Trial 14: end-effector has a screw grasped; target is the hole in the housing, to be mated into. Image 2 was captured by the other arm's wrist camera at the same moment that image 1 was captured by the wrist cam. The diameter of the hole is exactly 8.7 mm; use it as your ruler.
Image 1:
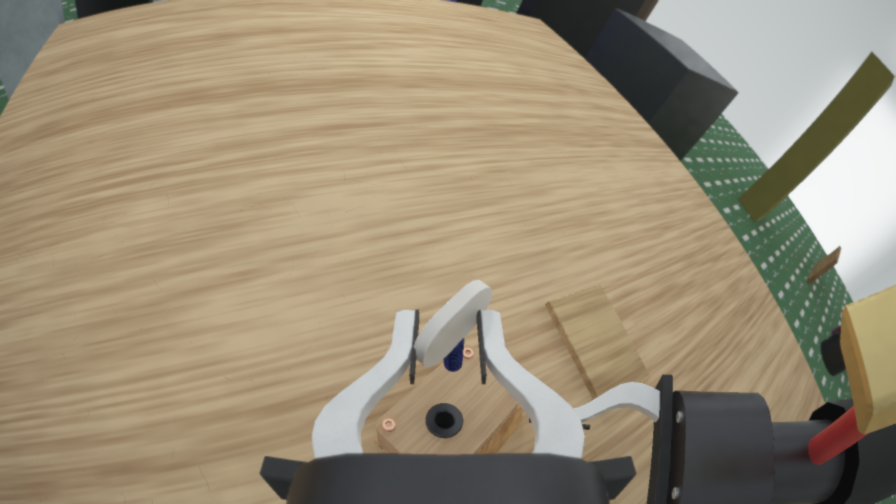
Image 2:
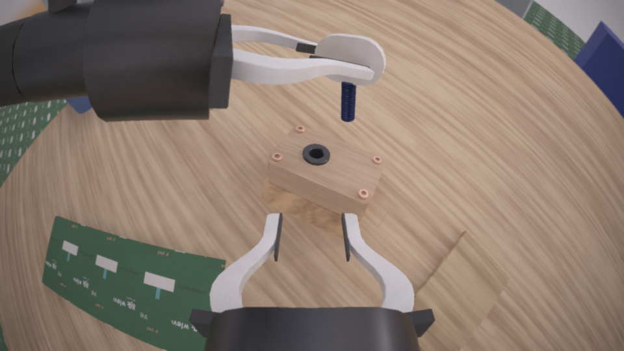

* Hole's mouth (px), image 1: (444, 419)
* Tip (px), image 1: (453, 363)
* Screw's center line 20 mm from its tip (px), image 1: (453, 343)
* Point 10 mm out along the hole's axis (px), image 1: (447, 410)
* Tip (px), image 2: (347, 118)
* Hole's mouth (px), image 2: (316, 152)
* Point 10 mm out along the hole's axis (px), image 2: (318, 140)
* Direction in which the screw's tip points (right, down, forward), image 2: [0.05, 0.69, 0.72]
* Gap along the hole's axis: 25.6 mm
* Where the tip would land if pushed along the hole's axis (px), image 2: (339, 150)
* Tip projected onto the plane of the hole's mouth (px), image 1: (446, 390)
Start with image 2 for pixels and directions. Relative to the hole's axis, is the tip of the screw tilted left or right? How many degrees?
10° right
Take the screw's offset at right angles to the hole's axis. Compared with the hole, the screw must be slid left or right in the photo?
Left
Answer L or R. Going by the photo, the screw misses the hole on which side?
R
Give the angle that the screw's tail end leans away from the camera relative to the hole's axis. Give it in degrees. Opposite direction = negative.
2
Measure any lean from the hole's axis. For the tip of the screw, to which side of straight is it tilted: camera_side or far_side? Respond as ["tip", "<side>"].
["tip", "camera_side"]
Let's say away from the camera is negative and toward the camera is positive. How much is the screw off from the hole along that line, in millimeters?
-6.1 mm
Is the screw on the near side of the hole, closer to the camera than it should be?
No
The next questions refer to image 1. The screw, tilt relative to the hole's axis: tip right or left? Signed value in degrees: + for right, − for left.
4
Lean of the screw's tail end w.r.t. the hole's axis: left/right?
Left
